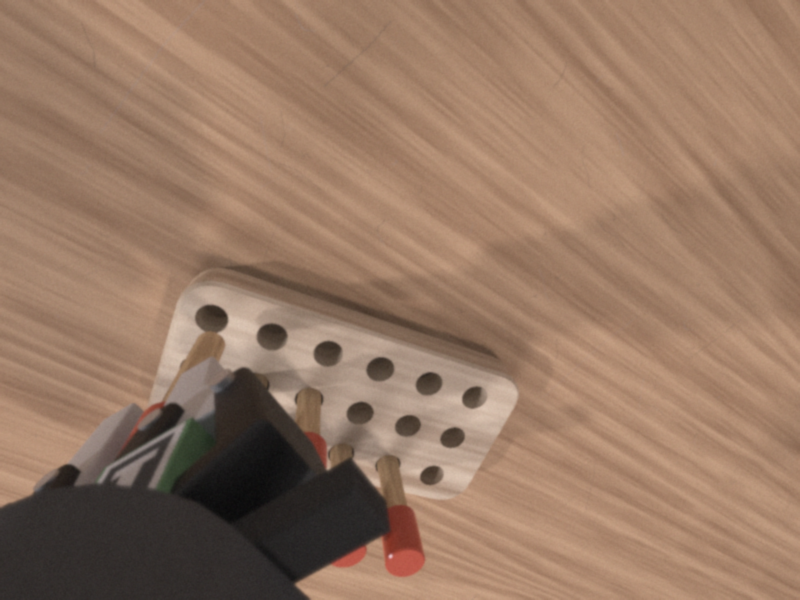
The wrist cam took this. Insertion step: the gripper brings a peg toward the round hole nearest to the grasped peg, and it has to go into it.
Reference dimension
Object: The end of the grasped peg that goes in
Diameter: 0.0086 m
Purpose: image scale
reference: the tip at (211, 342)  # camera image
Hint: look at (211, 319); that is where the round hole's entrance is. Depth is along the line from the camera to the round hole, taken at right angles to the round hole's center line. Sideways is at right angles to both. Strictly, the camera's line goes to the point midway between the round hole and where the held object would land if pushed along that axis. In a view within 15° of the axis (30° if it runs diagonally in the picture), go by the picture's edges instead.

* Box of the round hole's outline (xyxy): [195, 304, 228, 333]
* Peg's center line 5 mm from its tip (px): (207, 350)
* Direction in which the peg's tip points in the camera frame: [-0.15, -0.38, 0.91]
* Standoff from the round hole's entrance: 1.11 cm
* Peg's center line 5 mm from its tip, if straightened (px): (207, 350)
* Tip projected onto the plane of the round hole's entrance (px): (219, 327)
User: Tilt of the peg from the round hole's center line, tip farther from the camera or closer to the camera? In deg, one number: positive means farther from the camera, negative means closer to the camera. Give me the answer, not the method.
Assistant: 0
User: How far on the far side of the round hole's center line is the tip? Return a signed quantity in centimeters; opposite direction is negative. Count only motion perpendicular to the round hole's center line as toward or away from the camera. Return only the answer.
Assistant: 0.18
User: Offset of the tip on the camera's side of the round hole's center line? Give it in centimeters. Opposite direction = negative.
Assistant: -0.18
